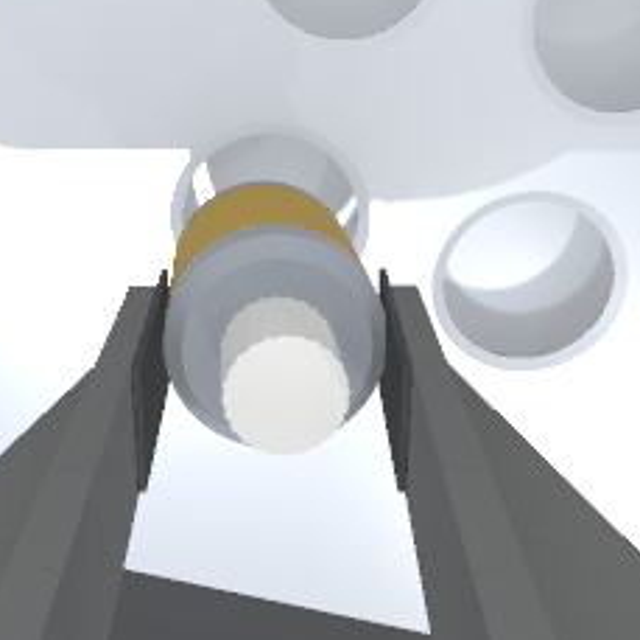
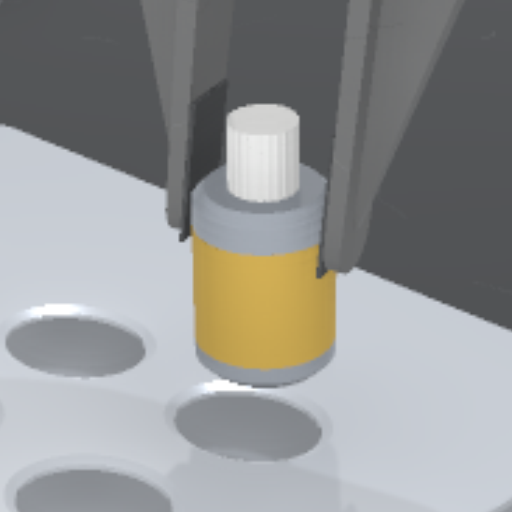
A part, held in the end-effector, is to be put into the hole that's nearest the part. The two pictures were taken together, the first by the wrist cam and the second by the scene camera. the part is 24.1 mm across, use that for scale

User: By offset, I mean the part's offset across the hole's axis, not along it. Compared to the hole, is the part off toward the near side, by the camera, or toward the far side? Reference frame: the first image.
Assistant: Toward the far side, 2.4 mm.
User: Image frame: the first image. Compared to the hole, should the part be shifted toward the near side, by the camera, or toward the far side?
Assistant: Toward the near side, 2.4 mm.
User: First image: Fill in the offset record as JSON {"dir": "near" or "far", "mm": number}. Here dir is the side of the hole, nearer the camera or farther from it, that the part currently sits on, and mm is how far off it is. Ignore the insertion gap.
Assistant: {"dir": "far", "mm": 2.4}
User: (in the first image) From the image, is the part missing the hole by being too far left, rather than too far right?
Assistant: Yes
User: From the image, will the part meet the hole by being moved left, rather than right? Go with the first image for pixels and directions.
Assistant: No
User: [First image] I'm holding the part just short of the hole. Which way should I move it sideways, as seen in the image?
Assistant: Right.
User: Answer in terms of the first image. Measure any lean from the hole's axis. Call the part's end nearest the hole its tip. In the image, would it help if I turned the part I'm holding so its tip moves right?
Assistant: Yes
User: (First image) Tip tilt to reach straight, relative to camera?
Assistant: 6.6° toward the camera.
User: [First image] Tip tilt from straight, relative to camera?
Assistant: 6.6° away from the camera.
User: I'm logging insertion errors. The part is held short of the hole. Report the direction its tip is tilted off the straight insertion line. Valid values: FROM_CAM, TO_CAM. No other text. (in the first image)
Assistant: FROM_CAM
